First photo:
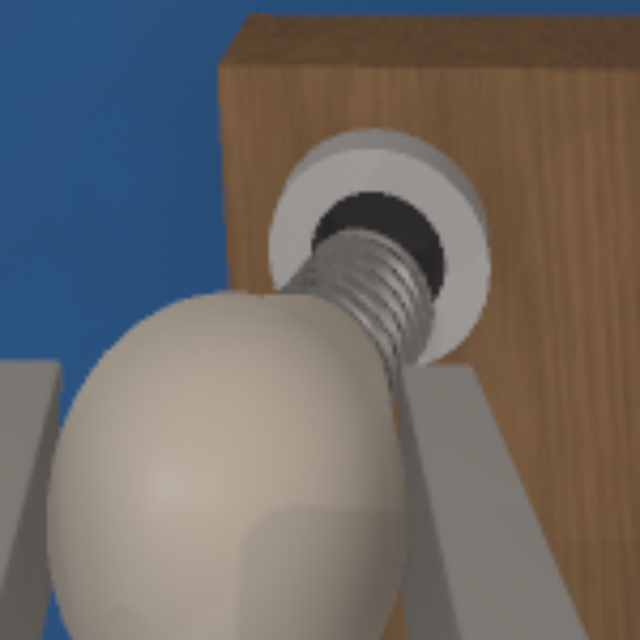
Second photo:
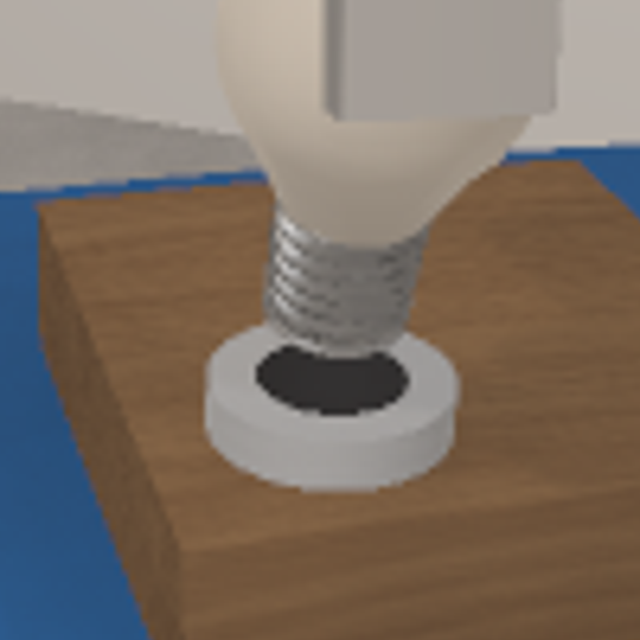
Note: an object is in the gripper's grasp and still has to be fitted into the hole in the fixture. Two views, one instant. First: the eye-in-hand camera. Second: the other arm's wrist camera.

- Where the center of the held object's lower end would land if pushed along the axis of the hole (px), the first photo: (377, 258)
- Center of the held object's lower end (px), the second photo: (335, 309)
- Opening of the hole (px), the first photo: (377, 259)
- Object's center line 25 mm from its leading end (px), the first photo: (283, 418)
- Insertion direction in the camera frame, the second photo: [-0.10, 0.83, 0.55]
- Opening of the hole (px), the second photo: (332, 376)
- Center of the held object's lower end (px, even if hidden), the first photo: (371, 294)
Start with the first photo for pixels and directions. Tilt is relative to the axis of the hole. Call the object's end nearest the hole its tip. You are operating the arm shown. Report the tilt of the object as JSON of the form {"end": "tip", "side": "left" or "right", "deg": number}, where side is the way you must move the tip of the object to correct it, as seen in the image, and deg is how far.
{"end": "tip", "side": "left", "deg": 16}
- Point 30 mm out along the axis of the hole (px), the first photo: (354, 410)
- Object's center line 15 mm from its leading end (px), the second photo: (353, 207)
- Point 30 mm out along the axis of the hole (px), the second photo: (347, 131)
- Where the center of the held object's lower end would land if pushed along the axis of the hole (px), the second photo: (331, 376)
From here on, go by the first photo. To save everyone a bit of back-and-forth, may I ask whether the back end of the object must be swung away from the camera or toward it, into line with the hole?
Toward
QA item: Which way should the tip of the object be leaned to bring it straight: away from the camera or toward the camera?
The tip should be leaned 3° away from the camera.
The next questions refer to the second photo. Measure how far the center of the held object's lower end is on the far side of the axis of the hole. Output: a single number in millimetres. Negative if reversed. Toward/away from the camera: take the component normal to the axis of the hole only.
-0.1
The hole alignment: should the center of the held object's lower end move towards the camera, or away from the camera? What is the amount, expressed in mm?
0.1 mm away
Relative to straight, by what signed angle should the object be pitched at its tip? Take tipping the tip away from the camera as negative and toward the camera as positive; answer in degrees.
+15°
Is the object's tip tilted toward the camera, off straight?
No.
